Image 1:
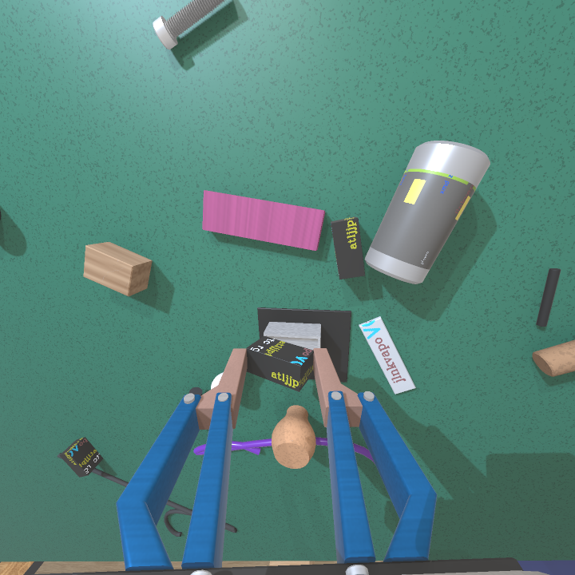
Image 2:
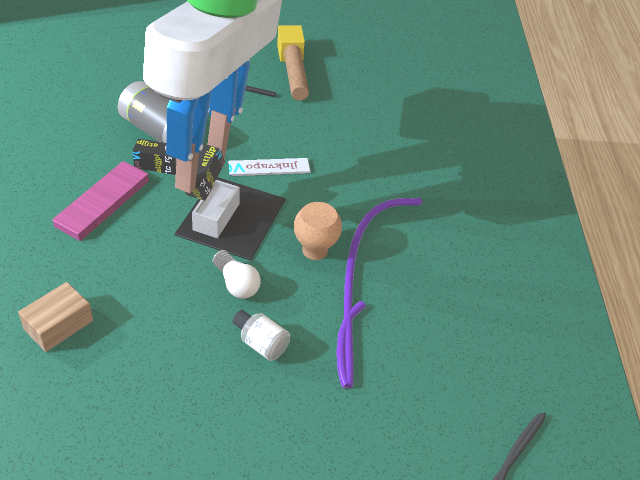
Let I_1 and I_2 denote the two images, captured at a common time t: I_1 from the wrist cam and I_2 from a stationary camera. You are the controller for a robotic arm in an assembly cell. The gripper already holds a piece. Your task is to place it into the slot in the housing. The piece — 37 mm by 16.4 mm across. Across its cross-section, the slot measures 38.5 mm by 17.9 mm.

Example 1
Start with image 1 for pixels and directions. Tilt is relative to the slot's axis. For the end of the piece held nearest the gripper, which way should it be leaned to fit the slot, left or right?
right
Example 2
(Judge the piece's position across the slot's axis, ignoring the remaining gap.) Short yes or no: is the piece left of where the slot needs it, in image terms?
Yes
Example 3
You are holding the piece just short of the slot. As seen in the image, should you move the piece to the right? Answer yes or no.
Yes
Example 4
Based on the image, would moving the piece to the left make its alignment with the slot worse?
Yes
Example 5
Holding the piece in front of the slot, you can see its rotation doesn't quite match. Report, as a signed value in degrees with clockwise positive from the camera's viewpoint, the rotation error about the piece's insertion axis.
+2 degrees
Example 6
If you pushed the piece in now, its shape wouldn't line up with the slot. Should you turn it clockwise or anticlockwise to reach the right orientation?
Turn it anticlockwise.
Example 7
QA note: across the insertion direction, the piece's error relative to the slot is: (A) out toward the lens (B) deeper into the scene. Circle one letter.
A
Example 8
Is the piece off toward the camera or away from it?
toward
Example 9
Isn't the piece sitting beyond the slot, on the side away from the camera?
No
